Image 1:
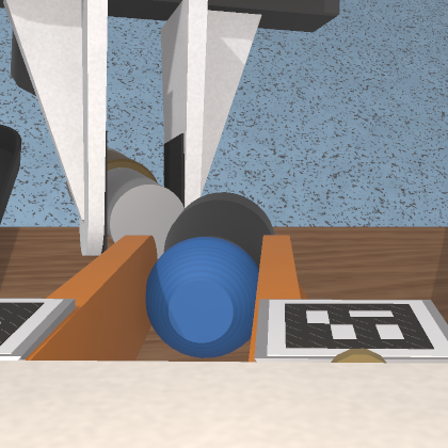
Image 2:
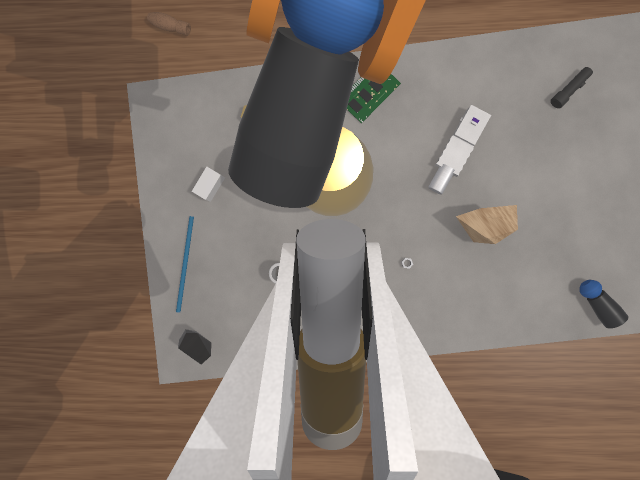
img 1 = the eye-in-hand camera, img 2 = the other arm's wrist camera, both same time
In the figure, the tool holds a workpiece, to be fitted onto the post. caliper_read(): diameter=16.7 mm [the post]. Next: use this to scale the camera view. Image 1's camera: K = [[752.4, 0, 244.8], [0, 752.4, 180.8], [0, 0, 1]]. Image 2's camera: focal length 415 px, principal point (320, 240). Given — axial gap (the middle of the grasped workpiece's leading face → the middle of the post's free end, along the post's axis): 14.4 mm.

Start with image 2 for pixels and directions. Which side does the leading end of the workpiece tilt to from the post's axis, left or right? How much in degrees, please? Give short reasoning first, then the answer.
Leading end at (274, 181)
30 mm back along its center line: (318, 45)
If it were straight, that would be at (261, 36)
The difference has a component of 56.9 px right
At about 5.38 px/mm, that's 56.9 / 5.38 = 10.6 mm
Its back end leans asin(10.6 / 30) = 21° that way, so its leading end points left
Answer: left, 21°

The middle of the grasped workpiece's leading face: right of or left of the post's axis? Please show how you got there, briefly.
Leading end at (274, 181), post at (330, 237)
Gap along the axis ≈ 14.4 mm
Pushed straight on, it lands at (279, 233)
Its miss has a component of 50.8 px left
Scale that way ≈ 4.08 px/mm
Offset = 50.8 / 4.08 = 12.5 mm
Answer: left

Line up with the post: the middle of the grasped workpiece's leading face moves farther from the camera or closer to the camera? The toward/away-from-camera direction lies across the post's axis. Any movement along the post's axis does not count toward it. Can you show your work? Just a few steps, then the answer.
Image 2: leading end at (274, 181), post at (330, 237)
Image 1: leading end at (223, 243), post at (148, 222)
Let g be the gap along the axis, d the offset away from image 2's camera, and s the offset to the right in image 2
s ≈ -12.4 mm
In image 2 it looks 12.8 mm out along the axis: 0.81 g + 0.59 d + 0.04 s = 12.8
In image 1 it looks -6.8 mm across the axis (down is positive): 0.71 d + 0.71 s = -6.8
Solving: g = 14.4 mm, d = 2.8 mm
Answer: closer

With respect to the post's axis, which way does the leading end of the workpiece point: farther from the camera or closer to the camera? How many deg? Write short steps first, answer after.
If it were straight, the workpiece would be seen about 62° from end-on
It's seen about 63° from end-on
Its back end leans 63 - 62 = 1° farther from the camera, so its leading end points closer to the camera
Answer: closer, 1°
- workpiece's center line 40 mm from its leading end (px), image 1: (204, 301)
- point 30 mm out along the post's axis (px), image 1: (180, 250)
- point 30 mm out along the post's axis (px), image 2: (330, 116)
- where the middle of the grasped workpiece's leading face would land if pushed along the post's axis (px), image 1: (205, 231)
